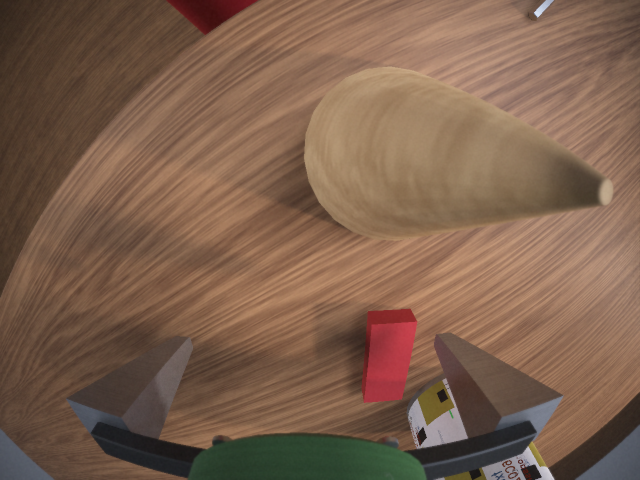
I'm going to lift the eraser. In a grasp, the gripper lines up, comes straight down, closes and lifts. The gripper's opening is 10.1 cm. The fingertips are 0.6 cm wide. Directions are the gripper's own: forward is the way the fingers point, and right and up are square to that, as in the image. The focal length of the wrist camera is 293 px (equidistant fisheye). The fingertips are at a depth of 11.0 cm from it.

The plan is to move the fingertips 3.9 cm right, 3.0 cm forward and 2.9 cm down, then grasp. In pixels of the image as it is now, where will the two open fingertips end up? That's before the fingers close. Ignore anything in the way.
(292, 353) and (469, 340)

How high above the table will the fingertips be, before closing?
0.6 cm

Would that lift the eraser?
Yes.

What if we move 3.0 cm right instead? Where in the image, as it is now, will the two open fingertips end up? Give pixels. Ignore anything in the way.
(259, 346) and (494, 331)

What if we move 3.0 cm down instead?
(207, 390) and (422, 388)

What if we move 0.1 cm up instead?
(191, 340) and (435, 337)

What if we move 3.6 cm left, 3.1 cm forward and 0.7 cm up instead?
(151, 290) and (343, 292)

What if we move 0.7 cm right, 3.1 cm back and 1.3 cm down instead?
(192, 419) and (470, 411)
